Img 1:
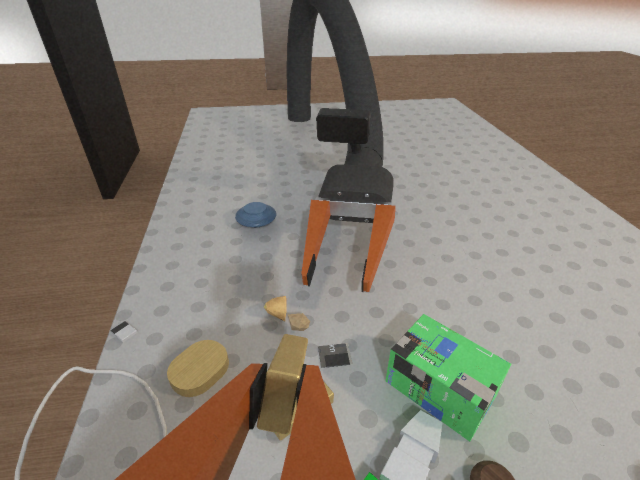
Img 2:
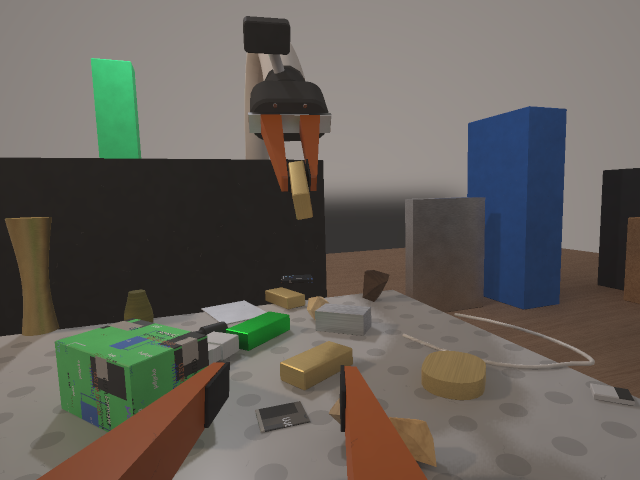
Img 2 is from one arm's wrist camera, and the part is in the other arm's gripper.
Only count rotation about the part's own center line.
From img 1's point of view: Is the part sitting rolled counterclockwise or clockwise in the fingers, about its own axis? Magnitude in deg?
clockwise, 10 degrees
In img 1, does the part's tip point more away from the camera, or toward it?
away
